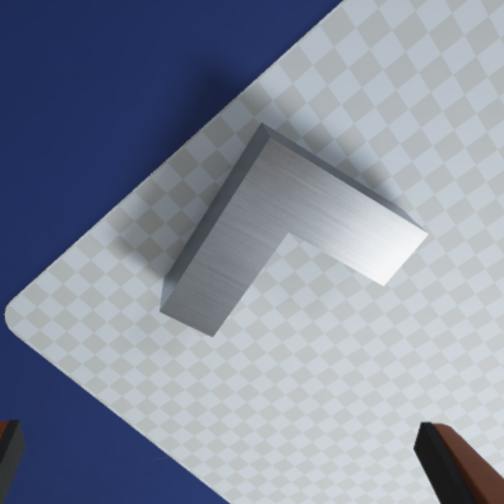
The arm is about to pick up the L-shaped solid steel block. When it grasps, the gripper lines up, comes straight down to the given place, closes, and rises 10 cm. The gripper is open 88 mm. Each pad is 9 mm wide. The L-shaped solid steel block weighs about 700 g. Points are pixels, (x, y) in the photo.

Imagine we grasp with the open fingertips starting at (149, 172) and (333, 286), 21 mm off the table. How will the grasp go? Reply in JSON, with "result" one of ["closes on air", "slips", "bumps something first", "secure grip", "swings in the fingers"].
{"result": "secure grip"}
